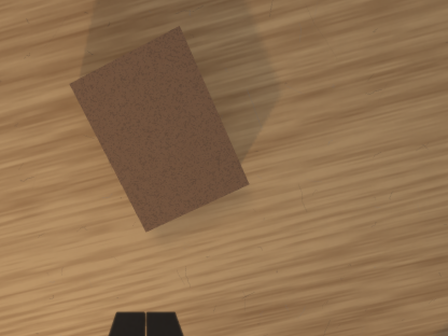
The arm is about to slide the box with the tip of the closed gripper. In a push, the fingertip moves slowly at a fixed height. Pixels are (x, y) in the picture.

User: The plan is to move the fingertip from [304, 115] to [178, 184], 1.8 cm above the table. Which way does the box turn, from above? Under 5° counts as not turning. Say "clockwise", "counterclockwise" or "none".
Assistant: clockwise
